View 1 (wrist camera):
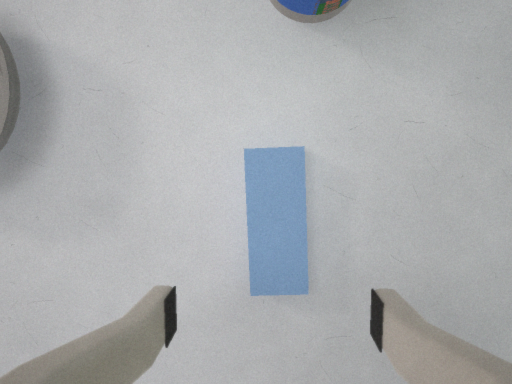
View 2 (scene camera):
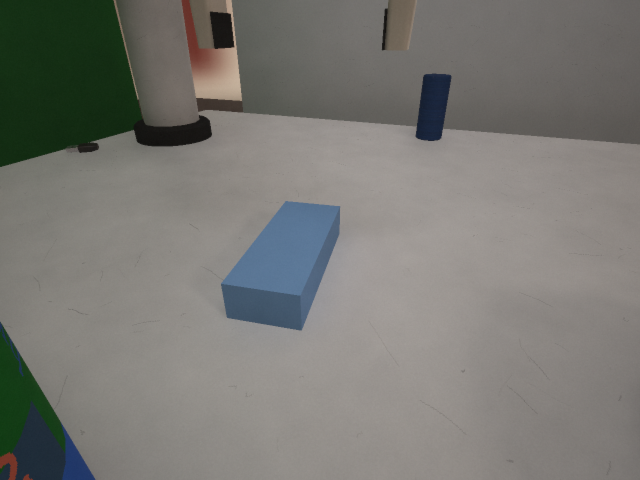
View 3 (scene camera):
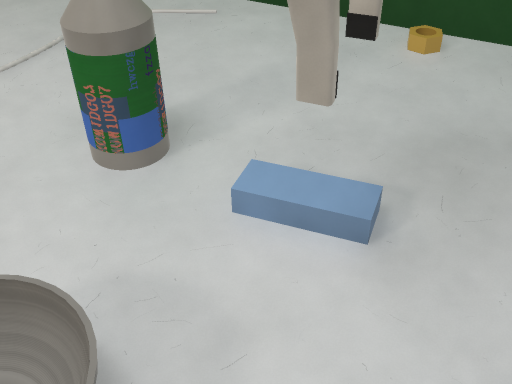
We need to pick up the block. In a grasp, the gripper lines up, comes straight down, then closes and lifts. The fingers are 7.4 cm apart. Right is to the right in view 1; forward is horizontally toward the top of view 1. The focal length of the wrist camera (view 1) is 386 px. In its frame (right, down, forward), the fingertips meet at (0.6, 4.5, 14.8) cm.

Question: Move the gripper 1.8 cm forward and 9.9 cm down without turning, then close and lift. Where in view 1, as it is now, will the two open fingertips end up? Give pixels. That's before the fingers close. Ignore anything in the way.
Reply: (214, 217) and (331, 218)

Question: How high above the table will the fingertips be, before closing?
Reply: 0.9 cm

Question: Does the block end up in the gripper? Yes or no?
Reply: Yes

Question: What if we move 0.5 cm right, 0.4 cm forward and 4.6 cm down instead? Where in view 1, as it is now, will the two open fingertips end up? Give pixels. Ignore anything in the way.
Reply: (208, 262) and (357, 264)

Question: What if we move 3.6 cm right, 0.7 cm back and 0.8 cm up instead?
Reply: (269, 336) and (477, 340)
